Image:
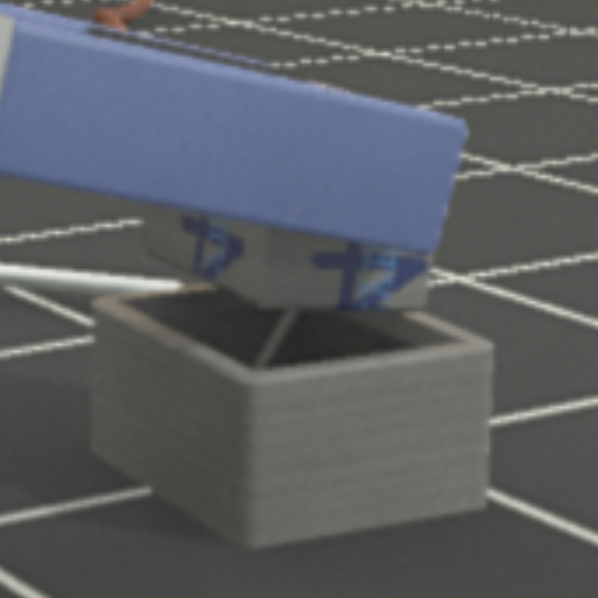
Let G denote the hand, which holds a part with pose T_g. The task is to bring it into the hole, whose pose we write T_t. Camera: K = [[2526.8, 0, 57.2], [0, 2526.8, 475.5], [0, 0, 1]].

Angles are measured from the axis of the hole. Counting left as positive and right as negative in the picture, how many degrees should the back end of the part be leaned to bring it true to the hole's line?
8°
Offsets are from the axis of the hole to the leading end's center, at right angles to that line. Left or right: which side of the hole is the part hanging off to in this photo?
left
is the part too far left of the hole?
yes
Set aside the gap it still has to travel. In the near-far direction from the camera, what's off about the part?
It's too far from the camera.
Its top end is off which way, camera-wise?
Away from the camera.
